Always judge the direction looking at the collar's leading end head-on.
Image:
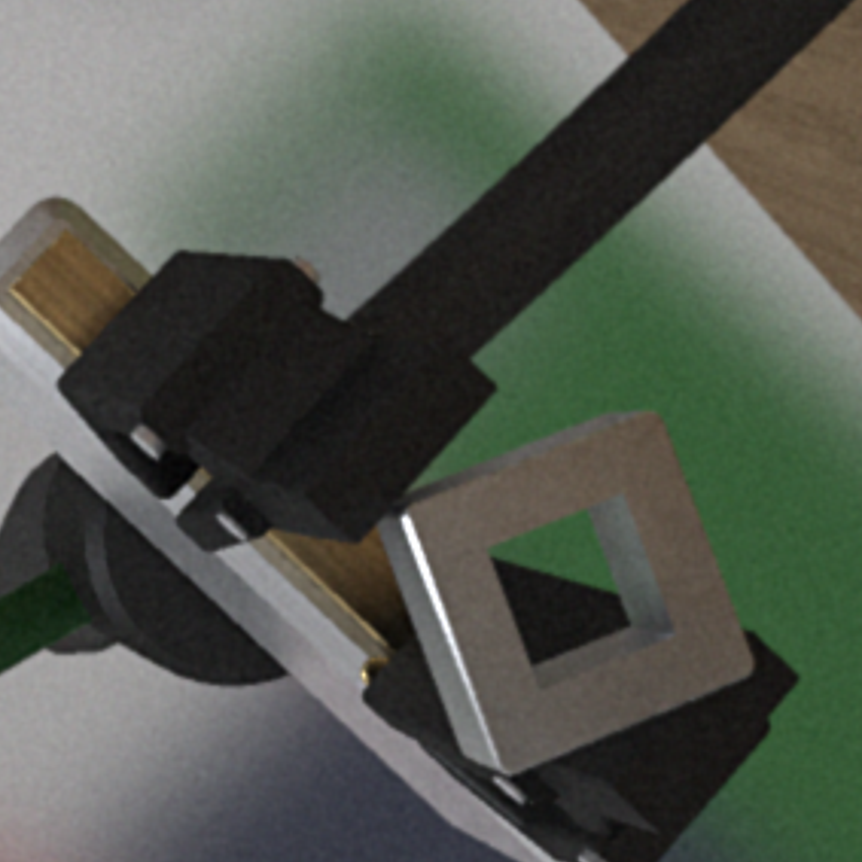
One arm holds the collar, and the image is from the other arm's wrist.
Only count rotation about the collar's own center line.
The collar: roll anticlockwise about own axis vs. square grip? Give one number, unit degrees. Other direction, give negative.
-26.0
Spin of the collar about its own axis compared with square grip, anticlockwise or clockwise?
clockwise
